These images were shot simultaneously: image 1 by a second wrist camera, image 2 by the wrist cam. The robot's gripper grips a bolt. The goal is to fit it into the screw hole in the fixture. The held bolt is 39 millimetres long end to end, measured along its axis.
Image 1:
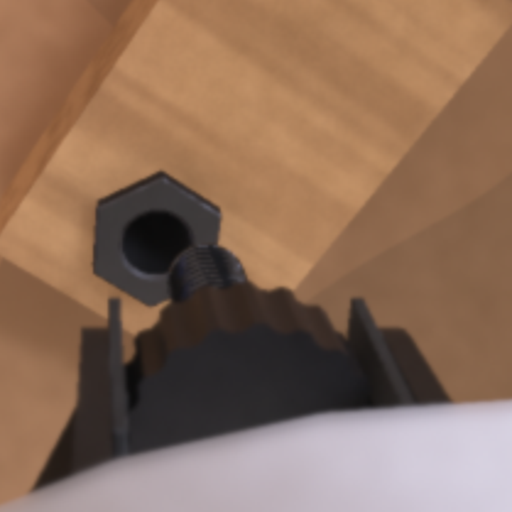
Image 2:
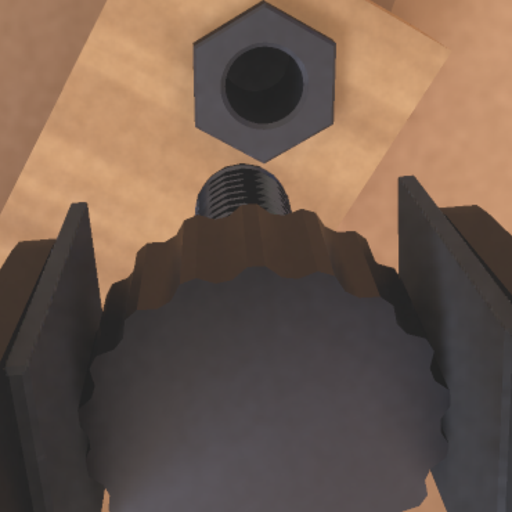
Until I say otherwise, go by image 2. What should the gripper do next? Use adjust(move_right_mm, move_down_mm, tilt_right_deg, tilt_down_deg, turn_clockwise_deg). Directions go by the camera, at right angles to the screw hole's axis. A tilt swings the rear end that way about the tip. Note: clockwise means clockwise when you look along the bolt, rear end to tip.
adjust(4.0, -7.0, 0, -2, 0)
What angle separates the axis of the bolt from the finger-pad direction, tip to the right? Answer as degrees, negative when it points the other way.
1
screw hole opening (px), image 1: [156, 245]
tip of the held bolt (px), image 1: [205, 278]
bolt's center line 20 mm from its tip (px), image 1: [225, 349]
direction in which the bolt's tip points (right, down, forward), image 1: [-0.01, -0.40, 0.92]
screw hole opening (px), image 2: [264, 86]
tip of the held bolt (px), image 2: [242, 206]
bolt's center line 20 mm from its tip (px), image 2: [250, 295]
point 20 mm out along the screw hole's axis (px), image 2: [277, 126]
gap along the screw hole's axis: 26.3 mm
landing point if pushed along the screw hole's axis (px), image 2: [233, 138]
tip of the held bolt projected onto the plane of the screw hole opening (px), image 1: [188, 203]
